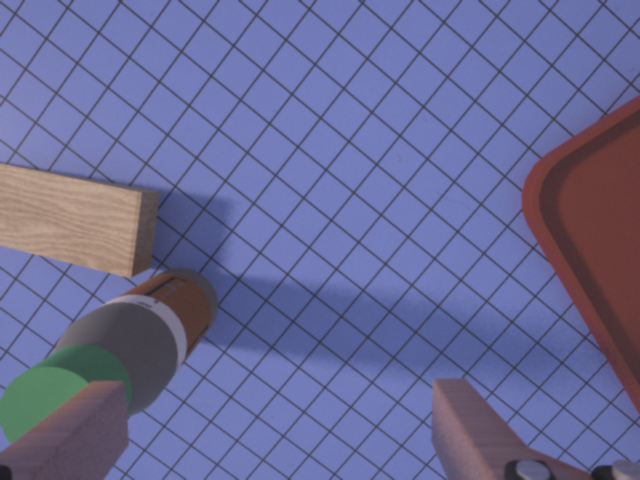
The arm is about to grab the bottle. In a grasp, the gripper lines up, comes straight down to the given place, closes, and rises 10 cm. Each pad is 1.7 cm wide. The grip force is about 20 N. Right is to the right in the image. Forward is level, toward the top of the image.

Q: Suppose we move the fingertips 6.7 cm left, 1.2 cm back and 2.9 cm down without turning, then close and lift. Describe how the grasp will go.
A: It's held firmly, and lifts cleanly.

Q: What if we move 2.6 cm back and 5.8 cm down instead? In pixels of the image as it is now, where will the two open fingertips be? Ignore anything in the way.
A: (198, 396) and (390, 395)

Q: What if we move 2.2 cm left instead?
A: (38, 414) and (343, 411)

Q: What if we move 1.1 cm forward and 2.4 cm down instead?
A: (161, 336) and (411, 334)

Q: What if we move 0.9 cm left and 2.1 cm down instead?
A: (128, 375) and (381, 373)

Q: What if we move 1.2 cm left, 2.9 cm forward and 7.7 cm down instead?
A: (175, 248) and (355, 247)
